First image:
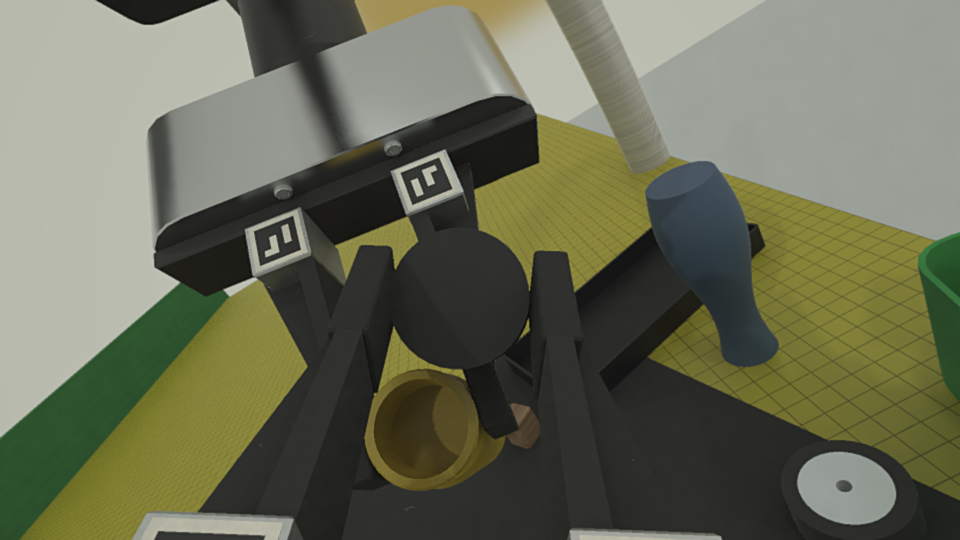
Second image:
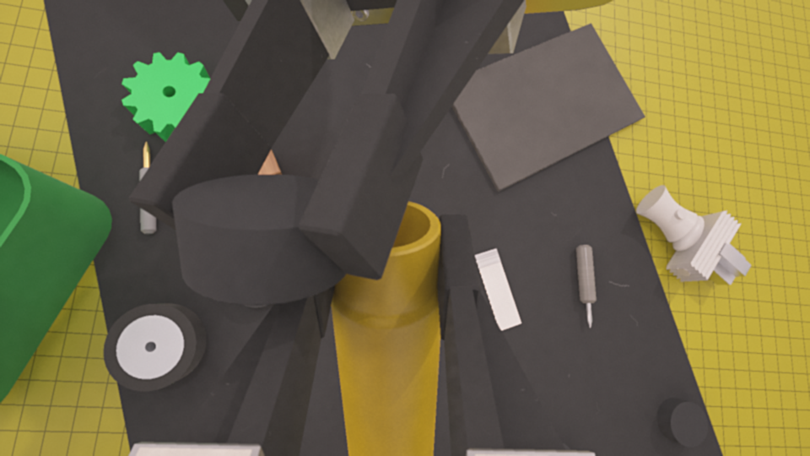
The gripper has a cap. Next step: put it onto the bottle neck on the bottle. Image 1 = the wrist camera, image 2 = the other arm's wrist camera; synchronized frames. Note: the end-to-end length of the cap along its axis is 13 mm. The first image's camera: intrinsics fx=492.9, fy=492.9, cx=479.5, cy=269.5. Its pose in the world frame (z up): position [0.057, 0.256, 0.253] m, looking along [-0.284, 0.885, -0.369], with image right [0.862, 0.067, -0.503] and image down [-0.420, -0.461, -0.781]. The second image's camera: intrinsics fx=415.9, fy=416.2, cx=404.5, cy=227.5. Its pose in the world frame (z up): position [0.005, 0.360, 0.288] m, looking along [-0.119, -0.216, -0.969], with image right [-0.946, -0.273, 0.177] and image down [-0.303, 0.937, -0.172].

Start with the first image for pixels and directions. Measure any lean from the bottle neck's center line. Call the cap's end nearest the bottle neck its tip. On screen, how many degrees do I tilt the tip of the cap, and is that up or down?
10°, down
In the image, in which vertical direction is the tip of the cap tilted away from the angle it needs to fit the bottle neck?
Up
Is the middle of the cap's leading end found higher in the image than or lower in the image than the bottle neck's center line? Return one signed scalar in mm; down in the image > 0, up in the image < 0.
-28
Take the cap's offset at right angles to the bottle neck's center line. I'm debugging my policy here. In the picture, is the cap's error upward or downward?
Upward
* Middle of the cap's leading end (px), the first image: (466, 302)
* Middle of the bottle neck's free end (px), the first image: (420, 427)
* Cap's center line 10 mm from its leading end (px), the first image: (460, 298)
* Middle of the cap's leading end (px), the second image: (271, 262)
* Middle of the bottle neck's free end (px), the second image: (385, 223)
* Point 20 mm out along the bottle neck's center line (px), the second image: (382, 143)
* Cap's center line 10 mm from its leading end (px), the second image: (268, 213)
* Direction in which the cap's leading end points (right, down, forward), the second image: [-0.08, 0.92, 0.38]
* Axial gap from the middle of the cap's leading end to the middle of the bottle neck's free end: 4 mm
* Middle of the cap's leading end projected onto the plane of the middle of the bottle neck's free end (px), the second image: (274, 279)
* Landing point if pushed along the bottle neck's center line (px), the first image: (468, 306)
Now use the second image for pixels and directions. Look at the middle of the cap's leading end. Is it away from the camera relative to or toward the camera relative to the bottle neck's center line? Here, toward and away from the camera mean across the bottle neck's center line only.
Toward
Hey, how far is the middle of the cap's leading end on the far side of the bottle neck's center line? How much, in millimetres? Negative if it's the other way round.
-18
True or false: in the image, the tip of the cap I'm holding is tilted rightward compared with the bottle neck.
False
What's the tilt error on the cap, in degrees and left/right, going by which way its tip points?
6° left
